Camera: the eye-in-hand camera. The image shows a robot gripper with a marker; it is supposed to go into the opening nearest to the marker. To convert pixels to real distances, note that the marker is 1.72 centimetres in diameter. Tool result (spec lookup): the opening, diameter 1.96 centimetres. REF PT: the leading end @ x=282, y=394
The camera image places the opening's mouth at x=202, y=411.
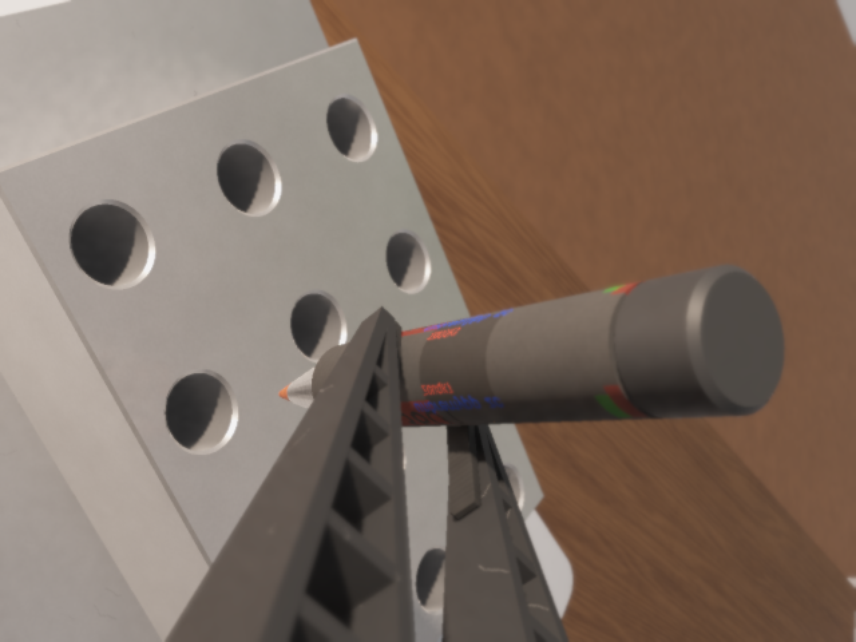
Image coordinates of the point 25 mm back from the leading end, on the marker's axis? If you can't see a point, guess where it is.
x=332, y=388
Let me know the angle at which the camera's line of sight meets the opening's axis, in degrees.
34
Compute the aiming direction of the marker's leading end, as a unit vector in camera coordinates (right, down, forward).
[-0.56, 0.12, 0.82]
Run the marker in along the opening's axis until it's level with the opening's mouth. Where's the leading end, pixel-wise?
x=211, y=400
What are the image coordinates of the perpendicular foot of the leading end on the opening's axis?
x=273, y=406
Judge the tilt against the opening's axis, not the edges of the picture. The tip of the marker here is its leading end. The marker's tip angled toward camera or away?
away
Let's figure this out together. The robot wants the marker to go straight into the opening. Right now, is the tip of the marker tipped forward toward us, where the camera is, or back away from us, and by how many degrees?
Back away from us, 15 degrees.
